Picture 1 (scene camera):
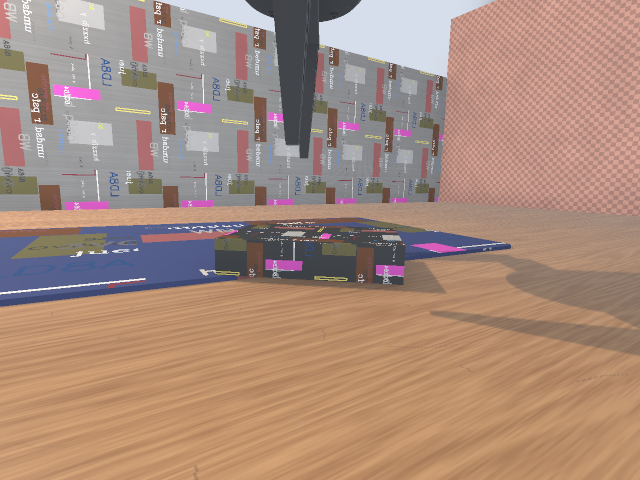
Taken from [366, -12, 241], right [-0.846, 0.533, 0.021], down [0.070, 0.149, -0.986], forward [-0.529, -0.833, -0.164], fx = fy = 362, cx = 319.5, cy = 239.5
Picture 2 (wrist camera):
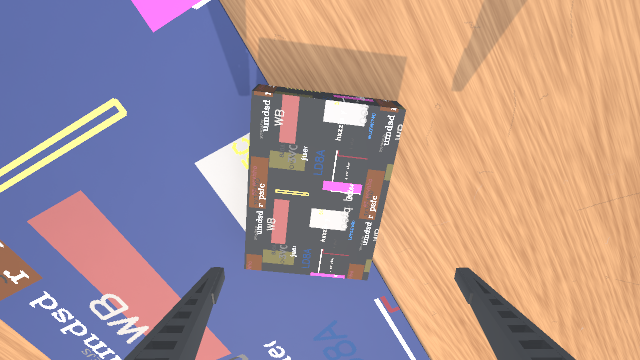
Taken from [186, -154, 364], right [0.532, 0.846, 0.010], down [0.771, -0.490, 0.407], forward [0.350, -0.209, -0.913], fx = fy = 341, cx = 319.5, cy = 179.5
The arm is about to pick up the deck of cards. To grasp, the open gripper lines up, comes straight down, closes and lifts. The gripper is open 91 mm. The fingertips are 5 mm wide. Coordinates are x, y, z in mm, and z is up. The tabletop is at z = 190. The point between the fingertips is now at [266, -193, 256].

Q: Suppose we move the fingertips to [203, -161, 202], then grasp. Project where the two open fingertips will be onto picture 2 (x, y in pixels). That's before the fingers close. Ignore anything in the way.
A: [223, 70] and [423, 72]

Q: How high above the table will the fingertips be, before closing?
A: 12 mm

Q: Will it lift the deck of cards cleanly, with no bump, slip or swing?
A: No.

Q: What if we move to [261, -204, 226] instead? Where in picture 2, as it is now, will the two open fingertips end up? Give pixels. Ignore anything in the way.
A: [215, 234] and [406, 234]

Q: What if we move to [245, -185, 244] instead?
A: [215, 209] and [443, 210]

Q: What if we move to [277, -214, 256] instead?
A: [202, 312] and [419, 312]
